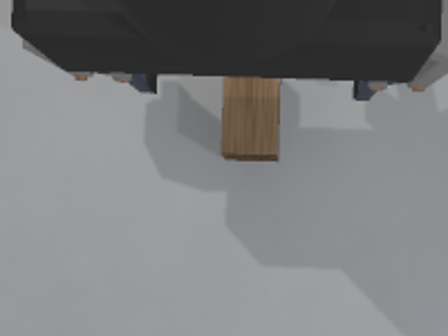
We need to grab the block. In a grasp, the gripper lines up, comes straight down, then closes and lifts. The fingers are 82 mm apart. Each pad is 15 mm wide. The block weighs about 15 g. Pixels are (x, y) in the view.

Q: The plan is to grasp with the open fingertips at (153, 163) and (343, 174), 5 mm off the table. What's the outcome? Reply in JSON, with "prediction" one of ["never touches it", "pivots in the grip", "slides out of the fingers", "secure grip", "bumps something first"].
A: {"prediction": "secure grip"}
